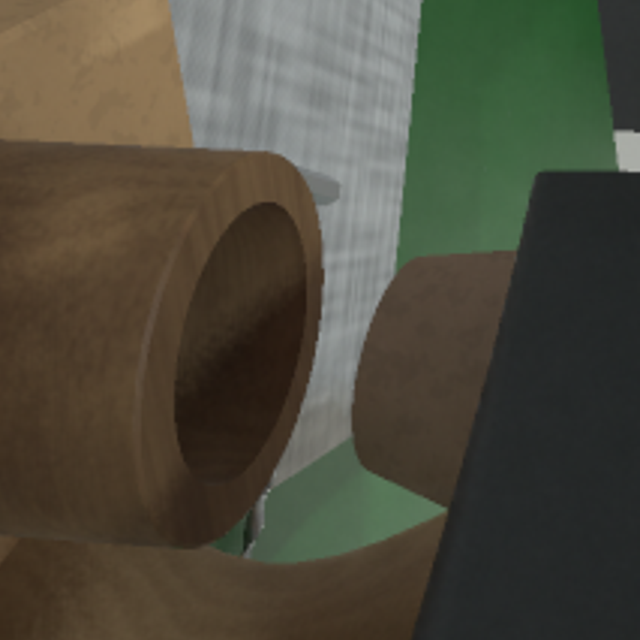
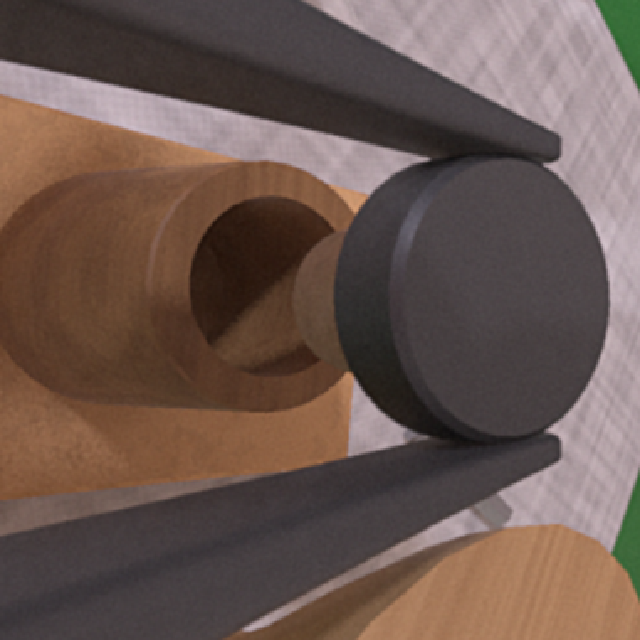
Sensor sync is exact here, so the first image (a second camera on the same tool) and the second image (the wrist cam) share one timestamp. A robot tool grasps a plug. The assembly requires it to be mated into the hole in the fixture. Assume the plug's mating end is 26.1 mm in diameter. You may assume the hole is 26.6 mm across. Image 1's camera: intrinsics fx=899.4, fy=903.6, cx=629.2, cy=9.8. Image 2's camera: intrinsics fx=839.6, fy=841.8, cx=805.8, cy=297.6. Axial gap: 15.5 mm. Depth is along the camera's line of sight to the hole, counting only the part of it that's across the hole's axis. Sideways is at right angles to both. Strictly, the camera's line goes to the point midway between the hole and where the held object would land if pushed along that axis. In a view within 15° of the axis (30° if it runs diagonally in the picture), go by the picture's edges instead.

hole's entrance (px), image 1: (250, 337)
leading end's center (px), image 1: (403, 360)
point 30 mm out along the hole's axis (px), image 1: (544, 354)
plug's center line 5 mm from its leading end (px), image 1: (449, 368)
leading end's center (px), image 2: (363, 300)
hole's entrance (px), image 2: (279, 286)
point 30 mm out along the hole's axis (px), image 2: (447, 284)
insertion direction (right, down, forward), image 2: [-0.95, 0.00, 0.31]
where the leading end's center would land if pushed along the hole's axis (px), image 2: (280, 300)
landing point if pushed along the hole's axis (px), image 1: (254, 351)

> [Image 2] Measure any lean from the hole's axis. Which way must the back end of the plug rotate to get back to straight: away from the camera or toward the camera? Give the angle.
Away from the camera, 8°

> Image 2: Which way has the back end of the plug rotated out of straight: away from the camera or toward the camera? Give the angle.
Toward the camera, 8°

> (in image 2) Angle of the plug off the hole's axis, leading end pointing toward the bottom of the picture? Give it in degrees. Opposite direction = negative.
1

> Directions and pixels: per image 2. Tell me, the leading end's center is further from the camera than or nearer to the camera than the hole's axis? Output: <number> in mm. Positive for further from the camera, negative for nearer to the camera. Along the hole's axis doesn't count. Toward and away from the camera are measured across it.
0.1

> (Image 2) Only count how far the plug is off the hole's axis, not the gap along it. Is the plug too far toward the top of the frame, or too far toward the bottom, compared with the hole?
Too far toward the bottom

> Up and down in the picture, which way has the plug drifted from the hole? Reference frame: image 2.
Down

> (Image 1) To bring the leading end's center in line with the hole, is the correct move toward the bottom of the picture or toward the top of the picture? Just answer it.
up

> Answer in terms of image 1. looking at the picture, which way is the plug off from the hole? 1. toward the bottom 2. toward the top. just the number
1

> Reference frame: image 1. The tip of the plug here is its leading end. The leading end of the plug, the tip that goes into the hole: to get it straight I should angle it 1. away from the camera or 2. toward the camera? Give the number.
2
